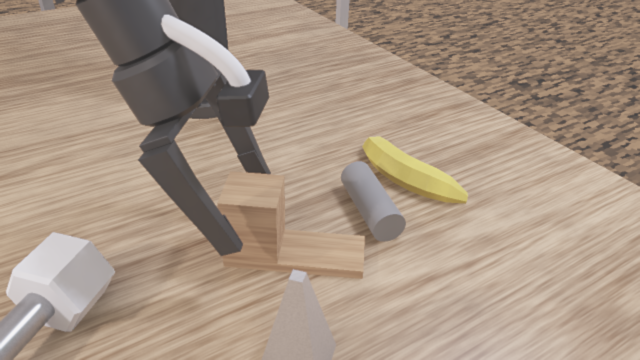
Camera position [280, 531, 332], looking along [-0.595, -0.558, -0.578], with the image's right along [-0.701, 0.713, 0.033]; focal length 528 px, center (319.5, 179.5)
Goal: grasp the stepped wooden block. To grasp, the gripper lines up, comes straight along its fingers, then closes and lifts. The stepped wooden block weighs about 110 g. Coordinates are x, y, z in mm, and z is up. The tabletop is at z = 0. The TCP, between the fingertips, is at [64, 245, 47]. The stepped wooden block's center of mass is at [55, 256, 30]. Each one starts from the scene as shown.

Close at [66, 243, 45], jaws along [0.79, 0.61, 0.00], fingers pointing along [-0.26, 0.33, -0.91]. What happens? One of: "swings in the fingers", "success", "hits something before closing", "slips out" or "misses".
success

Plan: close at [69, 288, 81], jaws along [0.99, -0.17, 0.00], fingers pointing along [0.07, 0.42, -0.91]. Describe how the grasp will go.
The fingers miss it, and close on air.

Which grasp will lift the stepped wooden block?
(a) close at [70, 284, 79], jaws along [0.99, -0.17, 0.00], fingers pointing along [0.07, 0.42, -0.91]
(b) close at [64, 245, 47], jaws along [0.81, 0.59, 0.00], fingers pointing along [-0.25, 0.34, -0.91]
(b)
